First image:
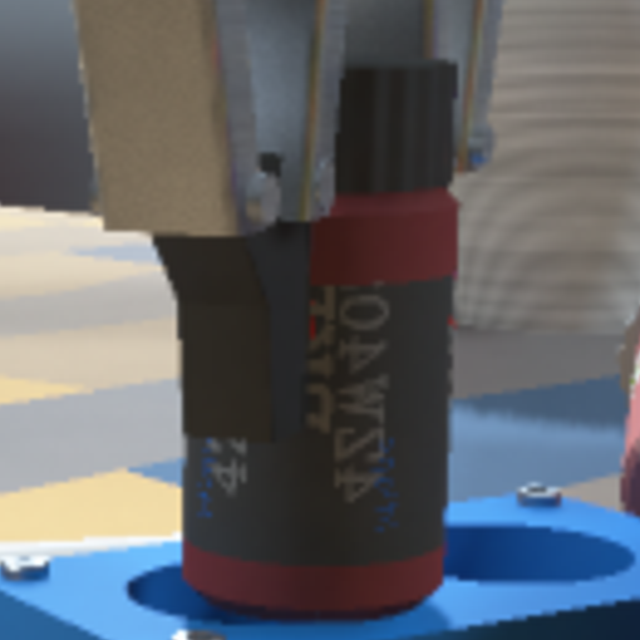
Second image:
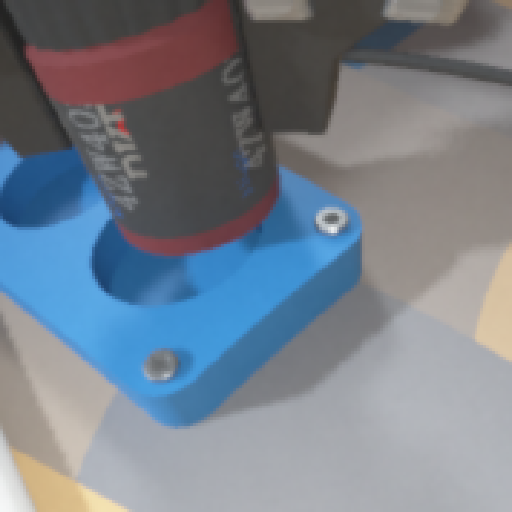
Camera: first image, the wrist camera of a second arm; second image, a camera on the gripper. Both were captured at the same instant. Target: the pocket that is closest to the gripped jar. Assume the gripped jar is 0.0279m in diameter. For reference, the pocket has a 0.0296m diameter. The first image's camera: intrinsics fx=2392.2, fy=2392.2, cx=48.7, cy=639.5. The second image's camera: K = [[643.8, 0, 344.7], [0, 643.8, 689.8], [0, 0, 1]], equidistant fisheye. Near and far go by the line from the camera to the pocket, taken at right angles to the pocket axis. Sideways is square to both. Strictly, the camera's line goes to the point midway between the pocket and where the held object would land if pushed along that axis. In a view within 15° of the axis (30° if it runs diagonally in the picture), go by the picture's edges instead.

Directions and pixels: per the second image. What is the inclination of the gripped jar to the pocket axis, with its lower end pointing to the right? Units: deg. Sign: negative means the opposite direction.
0.0

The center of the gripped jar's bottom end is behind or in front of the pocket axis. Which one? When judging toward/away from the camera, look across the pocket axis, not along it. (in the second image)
behind
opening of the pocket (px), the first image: (259,590)
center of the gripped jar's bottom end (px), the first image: (311,594)
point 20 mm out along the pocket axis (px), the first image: (263,410)
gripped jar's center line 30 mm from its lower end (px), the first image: (319,316)
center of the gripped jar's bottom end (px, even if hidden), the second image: (200,203)
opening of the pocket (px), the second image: (173,237)
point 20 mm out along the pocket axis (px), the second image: (139,156)
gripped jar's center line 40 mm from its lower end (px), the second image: (135,17)
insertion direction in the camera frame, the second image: [0.03, 0.02, 1.00]
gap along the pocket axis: 1.1 mm
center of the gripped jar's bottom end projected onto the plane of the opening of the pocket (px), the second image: (201,207)
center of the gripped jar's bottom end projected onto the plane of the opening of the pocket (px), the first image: (311,603)
